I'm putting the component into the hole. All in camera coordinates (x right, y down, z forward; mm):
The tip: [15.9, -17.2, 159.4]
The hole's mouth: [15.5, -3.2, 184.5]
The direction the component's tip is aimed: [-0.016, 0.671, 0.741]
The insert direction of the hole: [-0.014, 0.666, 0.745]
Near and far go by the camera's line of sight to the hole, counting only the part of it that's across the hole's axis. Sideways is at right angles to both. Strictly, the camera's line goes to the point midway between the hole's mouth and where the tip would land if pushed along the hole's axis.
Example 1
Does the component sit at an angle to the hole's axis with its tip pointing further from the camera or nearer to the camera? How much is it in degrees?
0 deg

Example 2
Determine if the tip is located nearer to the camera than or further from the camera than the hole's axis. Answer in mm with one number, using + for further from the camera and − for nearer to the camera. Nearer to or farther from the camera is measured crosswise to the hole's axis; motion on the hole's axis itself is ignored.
-6.3

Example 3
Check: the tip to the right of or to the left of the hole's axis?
Right
